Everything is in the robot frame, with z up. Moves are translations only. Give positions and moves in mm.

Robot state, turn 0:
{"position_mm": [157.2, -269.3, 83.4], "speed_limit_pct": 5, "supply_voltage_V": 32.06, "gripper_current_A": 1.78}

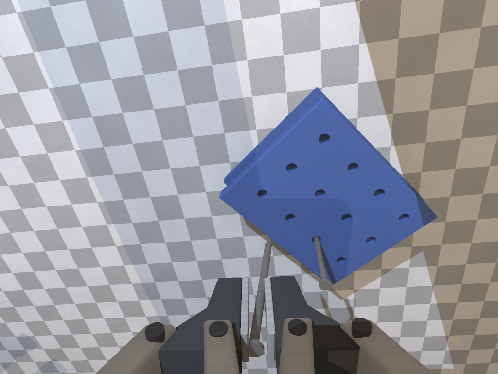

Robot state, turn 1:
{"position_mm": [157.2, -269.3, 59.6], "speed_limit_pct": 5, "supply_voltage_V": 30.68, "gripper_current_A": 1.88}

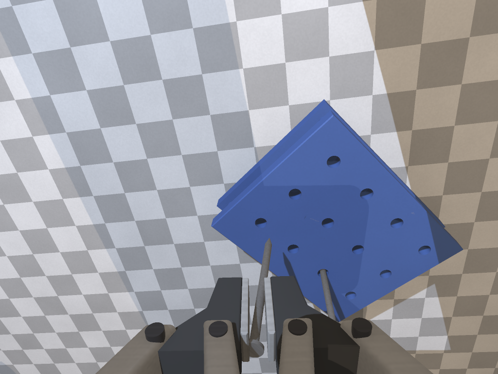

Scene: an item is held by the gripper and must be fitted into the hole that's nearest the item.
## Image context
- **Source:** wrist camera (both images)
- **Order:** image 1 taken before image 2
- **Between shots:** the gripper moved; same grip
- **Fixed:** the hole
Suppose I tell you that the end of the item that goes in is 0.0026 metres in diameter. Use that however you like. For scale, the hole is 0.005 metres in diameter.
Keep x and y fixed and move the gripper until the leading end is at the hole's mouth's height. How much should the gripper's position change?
[0.0, 0.0, -10.4]
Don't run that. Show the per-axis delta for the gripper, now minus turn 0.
[0.0, 0.0, -23.8]
